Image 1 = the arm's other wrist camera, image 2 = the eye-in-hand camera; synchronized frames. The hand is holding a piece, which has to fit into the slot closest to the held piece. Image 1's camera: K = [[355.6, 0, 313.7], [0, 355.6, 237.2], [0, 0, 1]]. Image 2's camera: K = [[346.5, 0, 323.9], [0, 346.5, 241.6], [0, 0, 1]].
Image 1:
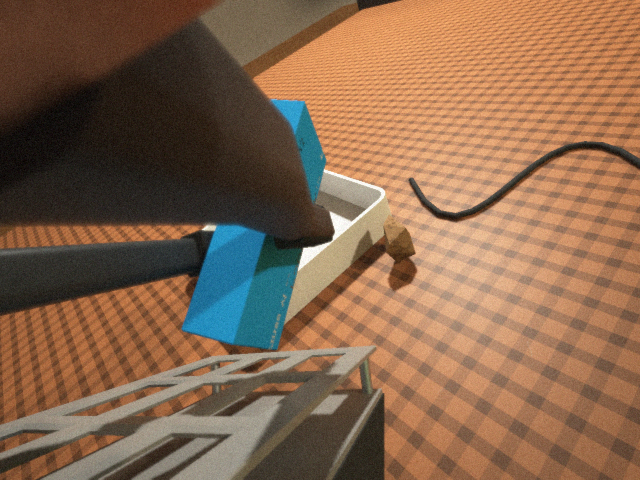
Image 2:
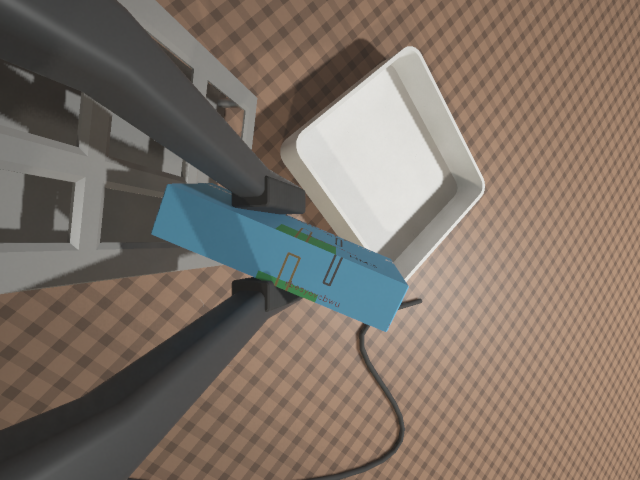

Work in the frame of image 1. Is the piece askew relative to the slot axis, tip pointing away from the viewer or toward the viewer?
Toward
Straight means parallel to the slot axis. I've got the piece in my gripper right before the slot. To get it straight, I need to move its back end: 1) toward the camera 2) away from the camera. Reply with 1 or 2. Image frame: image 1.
1
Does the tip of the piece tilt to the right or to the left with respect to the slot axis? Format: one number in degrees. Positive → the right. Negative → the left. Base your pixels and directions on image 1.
-21
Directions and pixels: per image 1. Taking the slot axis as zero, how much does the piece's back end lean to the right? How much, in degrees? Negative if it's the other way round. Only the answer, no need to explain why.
+21
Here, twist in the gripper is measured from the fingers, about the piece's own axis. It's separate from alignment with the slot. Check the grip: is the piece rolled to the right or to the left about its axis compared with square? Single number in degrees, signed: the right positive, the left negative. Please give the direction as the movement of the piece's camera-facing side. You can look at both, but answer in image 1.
+11
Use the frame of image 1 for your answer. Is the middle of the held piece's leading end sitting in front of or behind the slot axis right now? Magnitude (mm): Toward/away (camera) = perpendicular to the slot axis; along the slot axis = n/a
1.9 mm behind
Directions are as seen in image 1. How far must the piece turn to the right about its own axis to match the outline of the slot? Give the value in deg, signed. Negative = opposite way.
-7
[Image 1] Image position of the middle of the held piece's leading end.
(234, 342)
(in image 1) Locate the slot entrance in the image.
(261, 392)
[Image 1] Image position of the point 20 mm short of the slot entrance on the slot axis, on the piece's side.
(255, 324)
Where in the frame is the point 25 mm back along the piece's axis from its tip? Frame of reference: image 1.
(257, 264)
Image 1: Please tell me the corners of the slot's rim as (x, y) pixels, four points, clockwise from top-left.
(198, 413), (265, 377), (309, 376), (255, 413)
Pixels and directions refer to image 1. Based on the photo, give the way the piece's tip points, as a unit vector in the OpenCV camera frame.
[-0.24, 0.93, -0.28]
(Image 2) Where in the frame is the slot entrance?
(148, 219)
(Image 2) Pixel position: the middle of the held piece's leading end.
(184, 204)
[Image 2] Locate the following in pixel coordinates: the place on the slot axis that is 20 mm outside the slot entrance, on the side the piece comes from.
(197, 225)
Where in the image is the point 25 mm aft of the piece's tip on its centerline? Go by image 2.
(252, 233)
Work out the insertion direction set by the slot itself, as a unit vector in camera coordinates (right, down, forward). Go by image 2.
[-0.97, -0.12, 0.23]
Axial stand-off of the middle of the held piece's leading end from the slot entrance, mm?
15.4 mm
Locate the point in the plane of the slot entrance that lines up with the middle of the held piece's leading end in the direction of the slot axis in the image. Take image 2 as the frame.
(146, 200)
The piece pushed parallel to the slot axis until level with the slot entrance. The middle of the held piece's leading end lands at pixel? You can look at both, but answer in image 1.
(239, 394)
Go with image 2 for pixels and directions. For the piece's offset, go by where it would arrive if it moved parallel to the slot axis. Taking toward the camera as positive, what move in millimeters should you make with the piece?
-1.8 mm
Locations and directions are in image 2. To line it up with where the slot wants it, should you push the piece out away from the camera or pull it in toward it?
Push out
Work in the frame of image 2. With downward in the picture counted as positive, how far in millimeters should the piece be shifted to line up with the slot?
+6.5 mm
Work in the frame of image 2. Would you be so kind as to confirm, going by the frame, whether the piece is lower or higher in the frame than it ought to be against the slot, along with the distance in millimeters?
Higher, 6.5 mm
